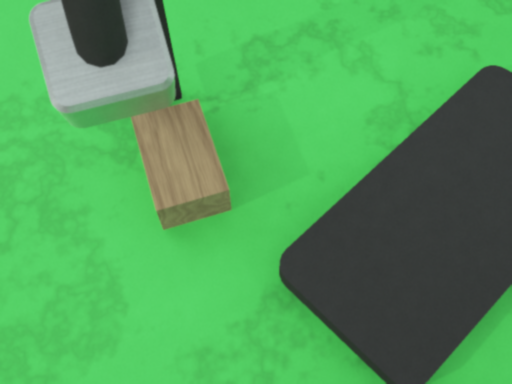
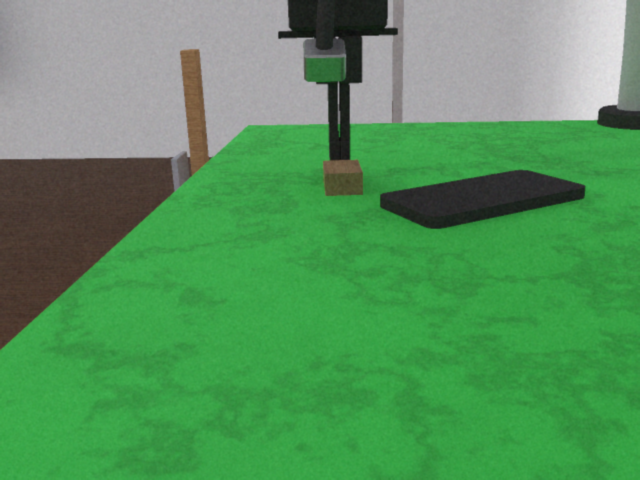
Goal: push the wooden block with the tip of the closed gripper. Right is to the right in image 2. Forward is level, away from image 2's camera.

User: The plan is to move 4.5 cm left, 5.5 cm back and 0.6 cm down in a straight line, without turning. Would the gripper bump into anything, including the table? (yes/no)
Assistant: yes
